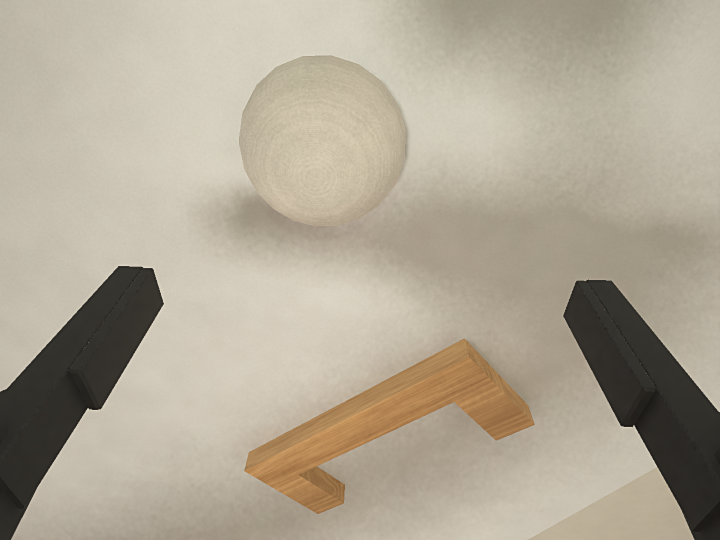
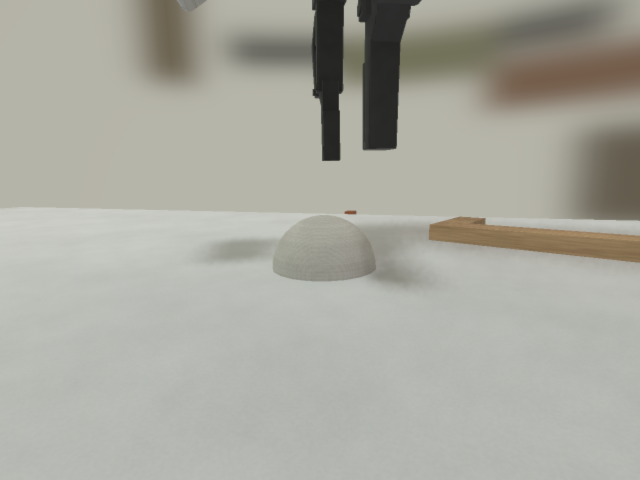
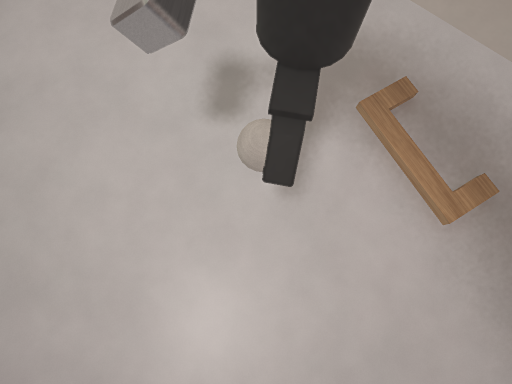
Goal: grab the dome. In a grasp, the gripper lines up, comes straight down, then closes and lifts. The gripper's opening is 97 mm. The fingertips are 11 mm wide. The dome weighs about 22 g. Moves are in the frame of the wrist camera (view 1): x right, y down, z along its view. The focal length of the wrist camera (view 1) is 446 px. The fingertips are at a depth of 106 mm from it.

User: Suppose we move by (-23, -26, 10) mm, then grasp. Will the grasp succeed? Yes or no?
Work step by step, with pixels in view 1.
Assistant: Open fingertips: (86, 182) and (459, 193)
Their height above the table: 32 mm
Way in: clear.
Between the pads: nothing. They close 6 mm short of it.
Answer: No

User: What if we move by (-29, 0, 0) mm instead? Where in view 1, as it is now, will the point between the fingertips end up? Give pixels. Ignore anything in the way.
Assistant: (241, 291)

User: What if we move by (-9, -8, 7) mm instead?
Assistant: (329, 258)
